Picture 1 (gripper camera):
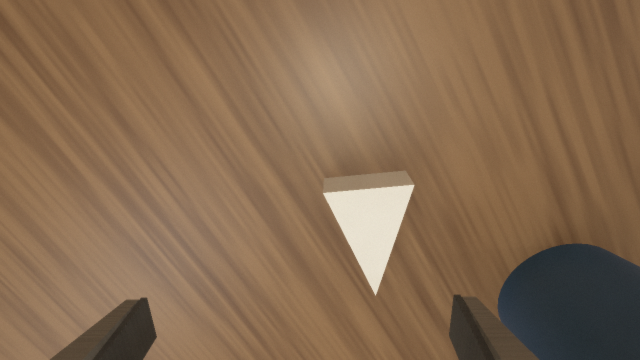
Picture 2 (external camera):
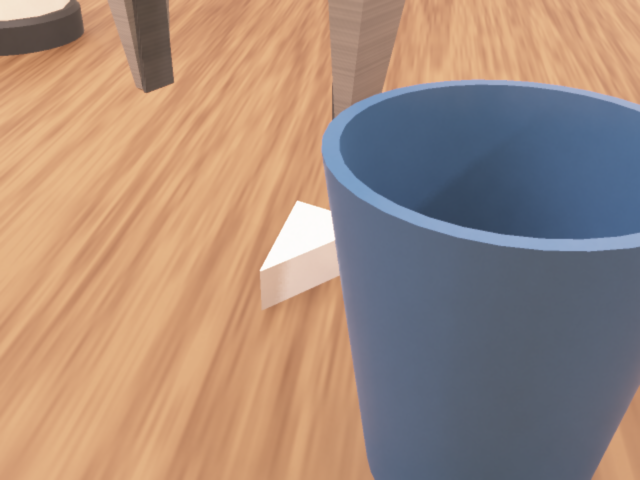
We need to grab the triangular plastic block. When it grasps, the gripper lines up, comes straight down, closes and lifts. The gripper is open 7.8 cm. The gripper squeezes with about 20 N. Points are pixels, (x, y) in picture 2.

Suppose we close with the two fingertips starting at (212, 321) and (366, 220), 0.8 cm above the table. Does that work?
Yes.
